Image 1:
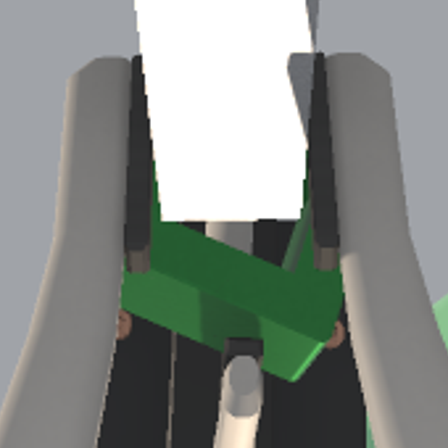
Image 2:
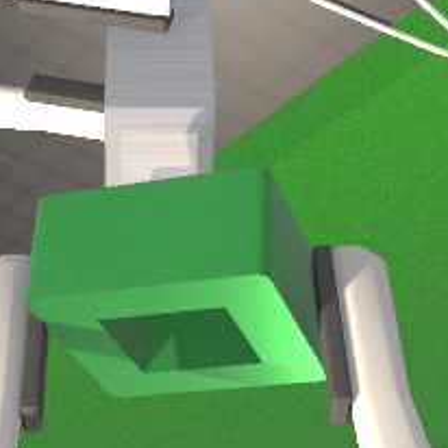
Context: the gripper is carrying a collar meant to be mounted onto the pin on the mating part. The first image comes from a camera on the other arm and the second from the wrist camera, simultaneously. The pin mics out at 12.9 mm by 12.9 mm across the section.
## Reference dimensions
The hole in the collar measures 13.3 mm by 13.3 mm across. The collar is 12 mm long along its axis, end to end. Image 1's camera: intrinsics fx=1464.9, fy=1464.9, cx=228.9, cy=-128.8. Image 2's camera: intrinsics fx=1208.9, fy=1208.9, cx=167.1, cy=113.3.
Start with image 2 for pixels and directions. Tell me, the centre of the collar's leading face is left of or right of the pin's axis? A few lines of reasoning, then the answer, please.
Leading end at (187, 239), pin at (159, 160)
Gap along the axis ≈ 15.2 mm
Pushed straight on, it lands at (184, 144)
Its miss has a component of 25.5 px right
Scale that way ≈ 8.51 px/mm
Offset = 25.5 / 8.51 = 3.0 mm
So: right
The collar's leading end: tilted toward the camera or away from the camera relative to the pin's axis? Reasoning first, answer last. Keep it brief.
If it were straight, the collar would be seen about 47° from end-on
It's seen about 61° from end-on
Its back end leans 61 - 47 = 14° away from the camera, so its leading end points toward the camera
So: toward
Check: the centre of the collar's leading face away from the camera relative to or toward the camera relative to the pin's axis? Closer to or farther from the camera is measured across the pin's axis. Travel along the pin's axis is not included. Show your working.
Image 2: leading end at (187, 239), pin at (159, 160)
Image 1: leading end at (254, 194), pin at (230, 163)
Let g be the gap along the axis, d the offset away from image 2's camera, and s the offset to the right in image 2
s ≈ 3.0 mm
In image 2 it looks 8.5 mm out along the axis: 0.68 g + 0.73 d - 0.01 s = 8.5
In image 1 it looks 2.5 mm across the axis (right is positive): -1.0 d + 0.04 s = 2.5
Solving: g = 15.1 mm, d = -2.4 mm
So: toward
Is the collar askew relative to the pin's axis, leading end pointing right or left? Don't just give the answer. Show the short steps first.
Leading end at (187, 239)
10 mm back along its center line: (182, 324)
If it were straight, that would be at (190, 311)
The difference has a component of 7.4 px left
At about 9.82 px/mm, that's 7.4 / 9.82 = 0.8 mm
Its back end leans asin(0.8 / 10) = 5° that way, so its leading end points right
So: right
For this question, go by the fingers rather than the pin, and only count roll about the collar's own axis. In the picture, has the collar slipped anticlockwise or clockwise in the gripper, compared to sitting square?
anticlockwise
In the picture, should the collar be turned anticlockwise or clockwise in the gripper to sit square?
clockwise
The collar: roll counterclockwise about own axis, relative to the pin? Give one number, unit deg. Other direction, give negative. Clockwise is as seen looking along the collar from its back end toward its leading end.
20
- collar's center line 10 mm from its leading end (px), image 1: (232, 233)
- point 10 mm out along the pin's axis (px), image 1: (231, 202)
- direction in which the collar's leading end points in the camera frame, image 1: [0.24, -0.60, -0.76]
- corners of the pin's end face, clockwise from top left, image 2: (121, 131), (198, 132), (195, 187), (121, 187)
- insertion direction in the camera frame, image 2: [-0.01, -0.65, 0.76]
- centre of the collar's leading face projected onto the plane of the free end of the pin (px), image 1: (255, 135)
